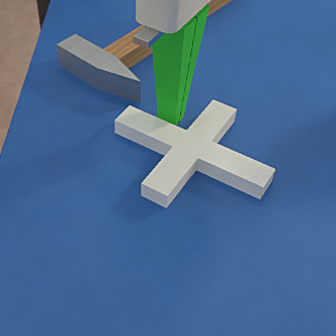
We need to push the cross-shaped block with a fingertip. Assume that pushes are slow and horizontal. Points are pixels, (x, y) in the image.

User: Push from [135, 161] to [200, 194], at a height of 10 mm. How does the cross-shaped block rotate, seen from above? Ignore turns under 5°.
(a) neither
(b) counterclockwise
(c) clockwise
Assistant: b
